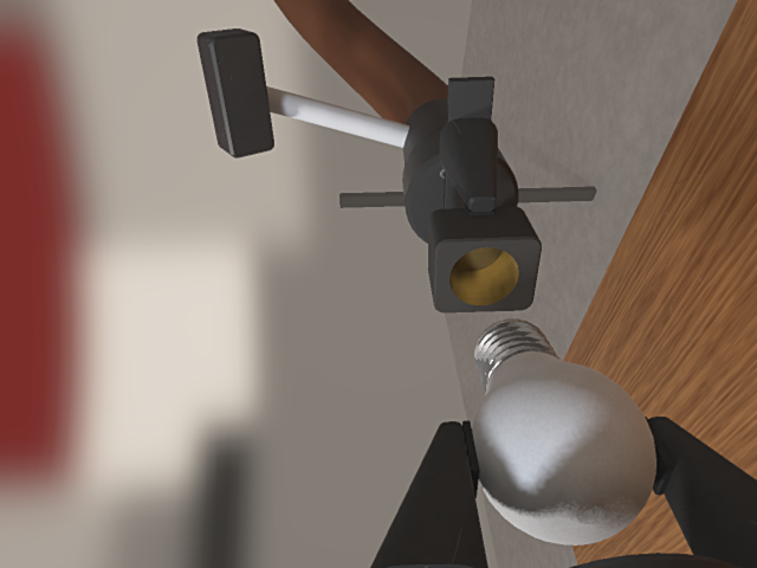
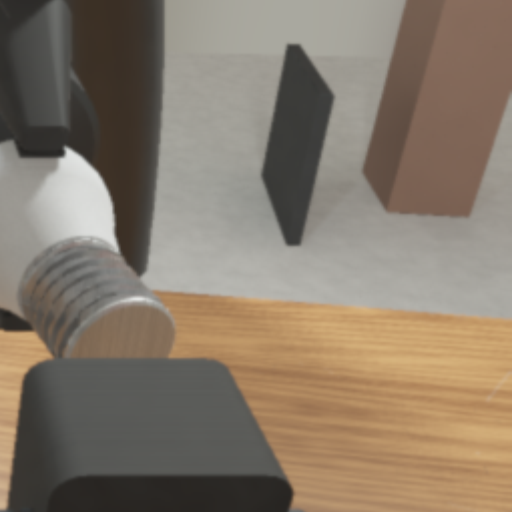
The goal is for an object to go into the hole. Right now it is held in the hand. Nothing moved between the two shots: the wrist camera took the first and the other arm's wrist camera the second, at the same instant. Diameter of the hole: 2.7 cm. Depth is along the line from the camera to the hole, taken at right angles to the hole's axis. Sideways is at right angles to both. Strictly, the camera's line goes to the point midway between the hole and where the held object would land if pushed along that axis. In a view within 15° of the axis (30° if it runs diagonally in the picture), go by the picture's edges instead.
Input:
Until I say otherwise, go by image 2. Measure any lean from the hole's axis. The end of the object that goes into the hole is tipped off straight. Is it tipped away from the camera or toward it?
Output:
away

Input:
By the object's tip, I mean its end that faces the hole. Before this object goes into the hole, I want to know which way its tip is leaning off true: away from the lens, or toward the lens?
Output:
Away from the lens

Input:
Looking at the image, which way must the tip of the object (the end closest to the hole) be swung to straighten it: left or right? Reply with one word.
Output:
left

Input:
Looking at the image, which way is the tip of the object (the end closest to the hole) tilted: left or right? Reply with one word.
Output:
right

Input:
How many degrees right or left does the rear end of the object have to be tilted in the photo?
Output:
12° right.

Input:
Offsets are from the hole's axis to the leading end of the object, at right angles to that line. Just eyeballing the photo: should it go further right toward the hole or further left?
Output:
It should go further left.

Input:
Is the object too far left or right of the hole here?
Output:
right

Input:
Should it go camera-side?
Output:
Yes.

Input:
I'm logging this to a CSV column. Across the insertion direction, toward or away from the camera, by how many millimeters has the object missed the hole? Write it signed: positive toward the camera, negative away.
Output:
-8.0
